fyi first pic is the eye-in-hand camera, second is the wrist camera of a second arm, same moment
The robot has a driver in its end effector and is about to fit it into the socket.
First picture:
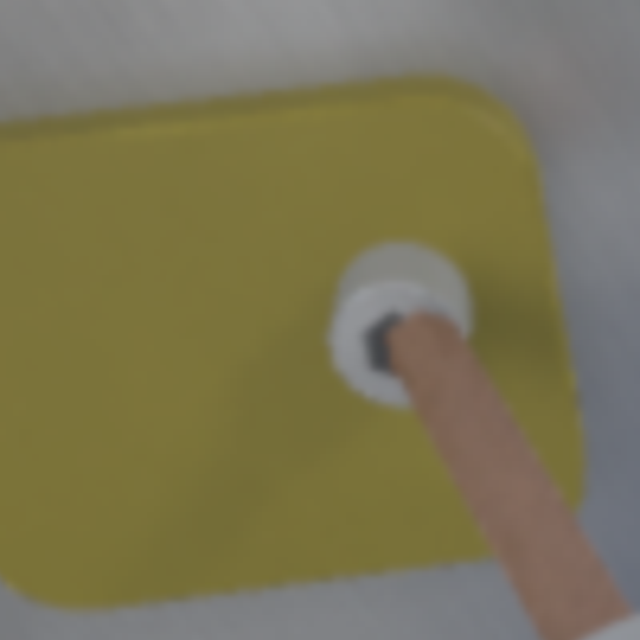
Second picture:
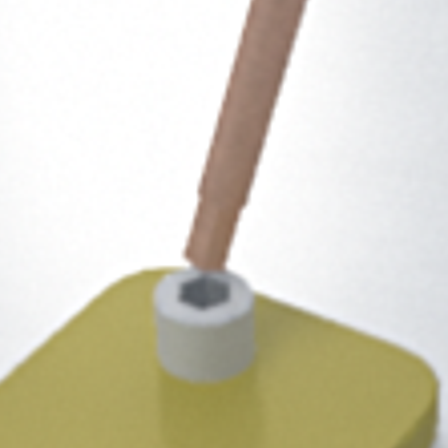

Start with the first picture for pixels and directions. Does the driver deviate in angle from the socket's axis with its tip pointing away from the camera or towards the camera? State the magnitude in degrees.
towards, 3 degrees
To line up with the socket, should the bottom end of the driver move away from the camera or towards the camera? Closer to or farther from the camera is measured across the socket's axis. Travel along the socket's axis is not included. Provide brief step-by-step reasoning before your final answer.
The first picture: tip at (420, 340), socket at (399, 346)
The second picture: tip at (203, 261), socket at (204, 292)
Let g be the gap along the axis, d the offset away from the first picture's camera, and s the offset to the right in the first picture
s ≈ 2.1 mm
In the first picture it looks -0.9 mm out along the axis: 0.44 g + 0.9 d - 0.01 s = -0.9
In the second picture it looks 4.4 mm out along the axis: 0.79 g - 0.48 d + 0.38 s = 4.4
Solving: g = 3.1 mm, d = -2.5 mm
Answer: away
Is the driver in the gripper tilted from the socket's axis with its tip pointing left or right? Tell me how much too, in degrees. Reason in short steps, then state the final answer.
Tip at (420, 340)
30 mm back along its center line: (516, 504)
If it were straight, that would be at (407, 488)
The difference has a component of 110.5 px right
At about 11.29 px/mm, that's 110.5 / 11.29 = 9.8 mm
Its tail end leans asin(9.8 / 30) = 19° that way, so its tip points left
Answer: left, 19 degrees
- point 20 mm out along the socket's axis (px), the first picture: (389, 439)
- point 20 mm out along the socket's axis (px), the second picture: (199, 174)
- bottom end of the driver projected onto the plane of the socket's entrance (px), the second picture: (204, 278)
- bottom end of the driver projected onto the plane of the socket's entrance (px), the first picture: (422, 327)
